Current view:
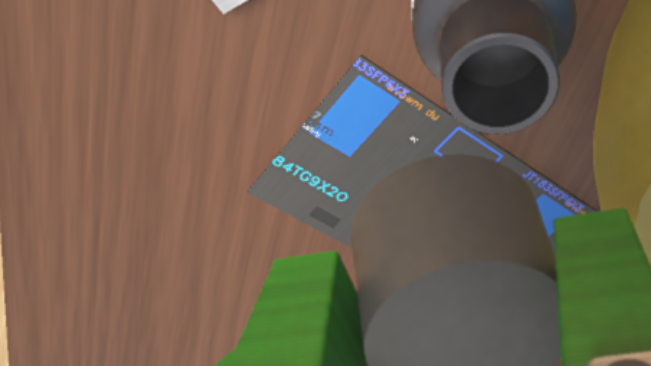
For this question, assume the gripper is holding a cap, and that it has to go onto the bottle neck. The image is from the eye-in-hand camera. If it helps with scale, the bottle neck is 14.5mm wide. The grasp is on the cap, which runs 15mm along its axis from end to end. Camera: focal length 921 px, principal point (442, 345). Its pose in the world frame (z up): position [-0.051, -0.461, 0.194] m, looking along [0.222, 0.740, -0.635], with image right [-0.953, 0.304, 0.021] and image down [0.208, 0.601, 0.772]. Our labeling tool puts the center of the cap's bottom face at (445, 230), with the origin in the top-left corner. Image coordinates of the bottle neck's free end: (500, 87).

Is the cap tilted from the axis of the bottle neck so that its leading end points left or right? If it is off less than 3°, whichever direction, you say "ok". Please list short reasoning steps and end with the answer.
Leading end at (445, 230)
10 mm back along its center line: (460, 298)
If it were straight, that would be at (447, 301)
The difference has a component of 13.2 px right
At about 10.28 px/mm, that's 13.2 / 10.28 = 1.3 mm
Its back end leans asin(1.3 / 10) = 7° that way, so its leading end points left
=> left
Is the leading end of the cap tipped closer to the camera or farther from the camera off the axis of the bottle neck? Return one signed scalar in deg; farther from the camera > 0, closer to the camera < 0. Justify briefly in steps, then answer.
Leading end at (445, 230)
10 mm back along its center line: (460, 298)
If it were straight, that would be at (447, 301)
The difference has a component of 2.0 px closer to the camera
At about 6.93 px/mm, that's 2.0 / 6.93 = 0.3 mm
Its back end leans asin(0.3 / 10) = 2° that way, so its leading end points farther from the camera
=> 2
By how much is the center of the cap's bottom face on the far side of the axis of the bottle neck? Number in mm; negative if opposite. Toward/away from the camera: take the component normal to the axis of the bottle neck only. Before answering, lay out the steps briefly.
Leading end at (445, 230), bottle neck at (500, 87)
Gap along the axis ≈ 25.5 mm
Pushed straight on, it lands at (440, 85)
Its miss has a component of 6.8 px closer to the camera
Scale that way ≈ 6.97 px/mm
Offset = 6.8 / 6.97 = 1.0 mm
=> -1.0
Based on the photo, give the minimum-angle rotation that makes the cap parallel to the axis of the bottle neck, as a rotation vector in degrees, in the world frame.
[0, 8, 0]
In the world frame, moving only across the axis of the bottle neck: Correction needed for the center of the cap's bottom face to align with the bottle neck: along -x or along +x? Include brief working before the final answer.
Move right ≈ 7.3 mm, along [-0.97, 0.22, 0.00]
Move farther from the camera ≈ 1.0 mm, along [0.22, 0.97, 0.00]
x: 7.3 × -0.97 + 1.0 × 0.22 = -6.9 mm
=> -x
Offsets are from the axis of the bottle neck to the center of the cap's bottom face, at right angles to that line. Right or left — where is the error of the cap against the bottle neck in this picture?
Left
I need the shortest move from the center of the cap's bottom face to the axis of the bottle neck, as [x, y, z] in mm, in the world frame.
[-6.9, 2.6, 0.0]
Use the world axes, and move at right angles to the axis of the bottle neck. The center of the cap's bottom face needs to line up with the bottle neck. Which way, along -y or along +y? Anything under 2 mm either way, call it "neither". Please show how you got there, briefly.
Move right ≈ 7.3 mm, along [-0.97, 0.22, 0.00]
Move farther from the camera ≈ 1.0 mm, along [0.22, 0.97, 0.00]
y: 7.3 × 0.22 + 1.0 × 0.97 = 2.6 mm
=> +y
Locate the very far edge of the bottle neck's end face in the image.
(502, 135)
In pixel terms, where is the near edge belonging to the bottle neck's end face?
(498, 34)
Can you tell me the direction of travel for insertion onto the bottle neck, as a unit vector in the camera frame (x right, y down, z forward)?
[-0.02, -0.77, 0.64]
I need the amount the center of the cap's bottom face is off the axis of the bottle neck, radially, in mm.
7.3 mm
